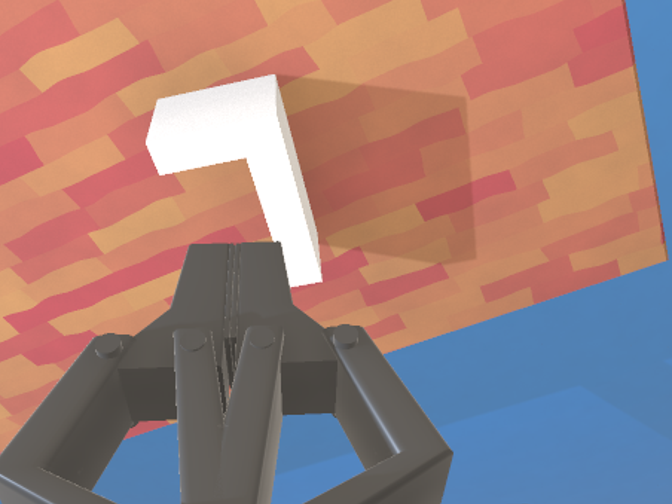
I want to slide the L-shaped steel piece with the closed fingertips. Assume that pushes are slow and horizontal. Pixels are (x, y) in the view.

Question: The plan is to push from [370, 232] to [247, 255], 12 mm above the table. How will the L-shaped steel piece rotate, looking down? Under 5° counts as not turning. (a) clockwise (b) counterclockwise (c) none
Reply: a
